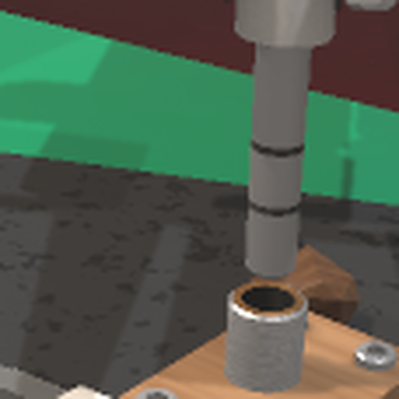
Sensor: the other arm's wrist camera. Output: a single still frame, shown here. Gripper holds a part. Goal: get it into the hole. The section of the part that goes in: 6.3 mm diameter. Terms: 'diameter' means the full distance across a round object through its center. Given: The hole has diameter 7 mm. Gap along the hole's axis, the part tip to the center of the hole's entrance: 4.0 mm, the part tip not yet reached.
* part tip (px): [270, 271]
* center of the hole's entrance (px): [268, 299]
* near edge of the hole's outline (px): [267, 312]
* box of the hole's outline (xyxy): [241, 286, 295, 312]
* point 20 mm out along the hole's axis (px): [279, 149]
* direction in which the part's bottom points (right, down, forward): [-0.07, 0.81, 0.59]
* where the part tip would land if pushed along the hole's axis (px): [268, 299]
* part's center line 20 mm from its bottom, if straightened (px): [281, 118]
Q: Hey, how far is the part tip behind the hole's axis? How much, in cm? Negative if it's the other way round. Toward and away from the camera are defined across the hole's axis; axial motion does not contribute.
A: 0.0
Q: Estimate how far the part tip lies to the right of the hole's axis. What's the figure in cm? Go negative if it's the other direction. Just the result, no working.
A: 0.0
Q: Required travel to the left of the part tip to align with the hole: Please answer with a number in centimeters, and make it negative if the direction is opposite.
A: 0.0
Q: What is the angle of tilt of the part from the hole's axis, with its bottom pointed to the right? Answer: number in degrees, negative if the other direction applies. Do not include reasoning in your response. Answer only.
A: +1
